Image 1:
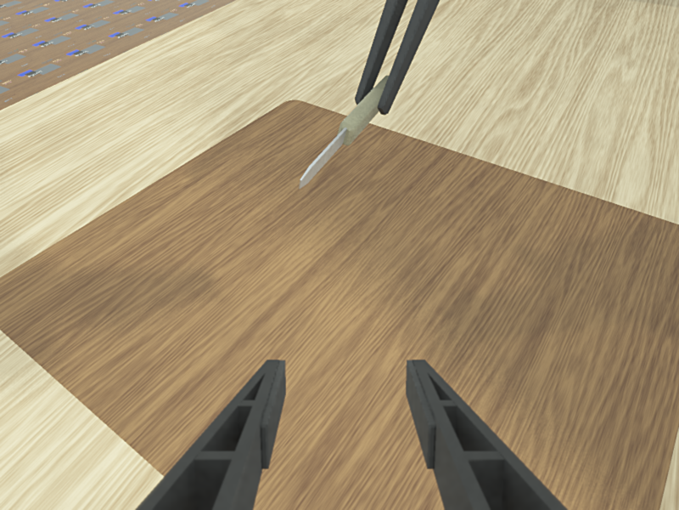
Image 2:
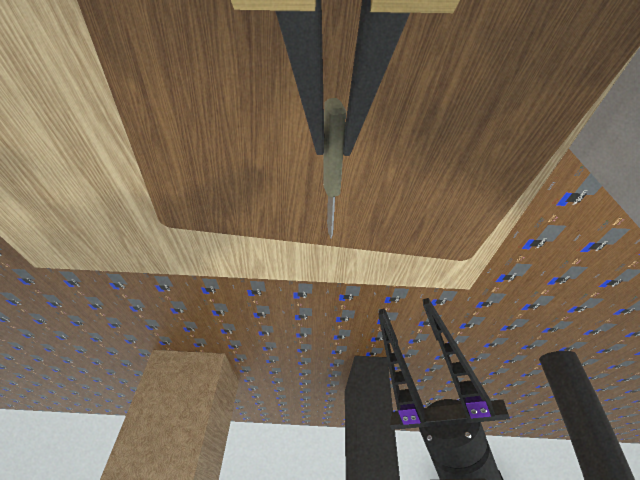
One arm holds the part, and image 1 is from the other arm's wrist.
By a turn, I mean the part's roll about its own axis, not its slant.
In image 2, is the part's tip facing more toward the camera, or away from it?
away

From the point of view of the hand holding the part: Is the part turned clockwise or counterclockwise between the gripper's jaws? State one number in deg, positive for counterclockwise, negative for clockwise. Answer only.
+17

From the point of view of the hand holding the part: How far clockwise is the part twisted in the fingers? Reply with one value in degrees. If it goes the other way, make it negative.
-17
